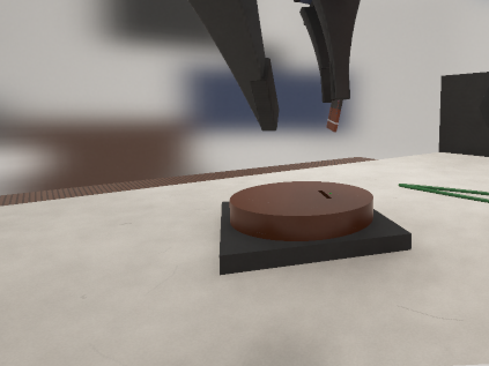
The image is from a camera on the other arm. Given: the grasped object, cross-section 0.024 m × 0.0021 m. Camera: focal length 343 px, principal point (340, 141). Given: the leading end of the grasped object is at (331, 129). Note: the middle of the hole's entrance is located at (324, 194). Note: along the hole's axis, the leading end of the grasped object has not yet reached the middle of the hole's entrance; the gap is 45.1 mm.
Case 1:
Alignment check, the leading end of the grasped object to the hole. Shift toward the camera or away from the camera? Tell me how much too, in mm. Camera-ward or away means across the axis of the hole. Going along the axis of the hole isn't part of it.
Can't tell exactly from this view: somewhere between 12.0 mm toward and 3.0 mm away. I'd look again from closer, or from another side.
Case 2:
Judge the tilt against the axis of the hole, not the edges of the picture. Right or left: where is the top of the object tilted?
right
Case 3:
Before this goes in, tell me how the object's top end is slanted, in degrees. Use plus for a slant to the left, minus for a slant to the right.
-11°
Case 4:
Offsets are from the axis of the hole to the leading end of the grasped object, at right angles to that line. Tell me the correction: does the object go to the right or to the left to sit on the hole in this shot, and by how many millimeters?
To the left, 4.3 millimeters
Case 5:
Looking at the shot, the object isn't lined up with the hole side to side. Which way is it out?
Right
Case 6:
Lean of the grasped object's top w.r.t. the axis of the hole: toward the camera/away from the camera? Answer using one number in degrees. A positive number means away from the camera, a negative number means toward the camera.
-2
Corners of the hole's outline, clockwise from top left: (317, 190), (321, 190), (332, 198), (327, 198)
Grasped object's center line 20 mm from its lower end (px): (336, 101)
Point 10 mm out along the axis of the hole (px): (324, 180)
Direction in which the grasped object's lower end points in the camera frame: [-0.20, 0.97, 0.11]
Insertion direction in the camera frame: [-0.01, 1.00, 0.08]
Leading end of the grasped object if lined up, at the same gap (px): (324, 130)
